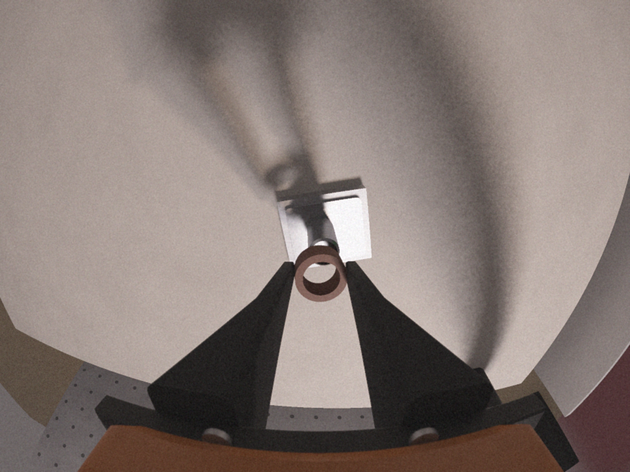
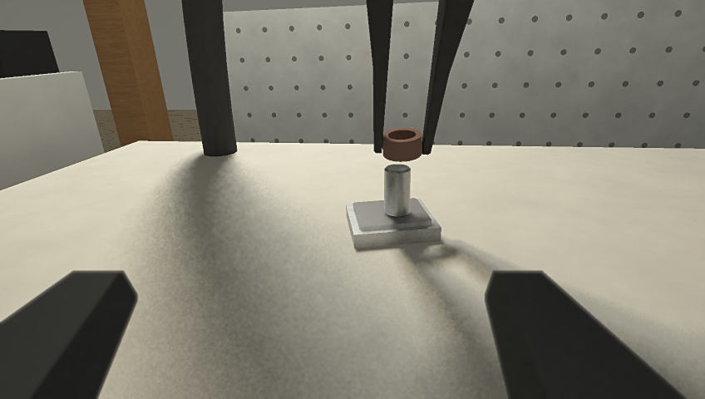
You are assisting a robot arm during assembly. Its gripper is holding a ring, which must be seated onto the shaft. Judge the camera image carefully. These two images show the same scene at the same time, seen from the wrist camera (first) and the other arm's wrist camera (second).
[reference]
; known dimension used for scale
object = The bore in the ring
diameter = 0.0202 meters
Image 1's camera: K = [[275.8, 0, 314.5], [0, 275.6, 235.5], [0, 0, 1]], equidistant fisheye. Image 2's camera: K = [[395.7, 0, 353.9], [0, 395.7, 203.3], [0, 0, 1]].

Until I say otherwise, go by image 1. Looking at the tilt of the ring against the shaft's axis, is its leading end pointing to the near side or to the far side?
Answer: Far side

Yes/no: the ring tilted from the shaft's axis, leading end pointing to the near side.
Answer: No

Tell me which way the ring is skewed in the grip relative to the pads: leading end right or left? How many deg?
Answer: 6.0° left

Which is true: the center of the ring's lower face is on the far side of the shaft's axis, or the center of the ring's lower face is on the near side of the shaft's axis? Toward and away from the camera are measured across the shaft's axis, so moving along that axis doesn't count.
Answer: Far side

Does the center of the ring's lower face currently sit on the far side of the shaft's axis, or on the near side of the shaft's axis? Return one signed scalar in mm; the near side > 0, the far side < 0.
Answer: -4

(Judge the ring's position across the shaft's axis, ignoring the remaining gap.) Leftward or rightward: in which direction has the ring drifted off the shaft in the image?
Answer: Leftward

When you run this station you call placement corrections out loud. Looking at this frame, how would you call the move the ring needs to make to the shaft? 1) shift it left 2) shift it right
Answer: 2
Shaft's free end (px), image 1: (324, 253)
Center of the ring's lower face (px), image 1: (318, 267)
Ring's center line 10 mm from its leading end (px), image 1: (320, 275)
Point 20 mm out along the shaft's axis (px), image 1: (326, 270)
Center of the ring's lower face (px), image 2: (402, 154)
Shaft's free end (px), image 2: (397, 167)
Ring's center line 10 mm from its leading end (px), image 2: (402, 141)
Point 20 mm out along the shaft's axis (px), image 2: (397, 140)
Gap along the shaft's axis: 9 mm
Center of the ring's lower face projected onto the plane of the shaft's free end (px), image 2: (402, 165)
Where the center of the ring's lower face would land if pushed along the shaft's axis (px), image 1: (317, 260)

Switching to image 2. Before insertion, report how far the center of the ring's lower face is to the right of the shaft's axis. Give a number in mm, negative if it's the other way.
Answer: 3

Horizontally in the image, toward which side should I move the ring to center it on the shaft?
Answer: The left.
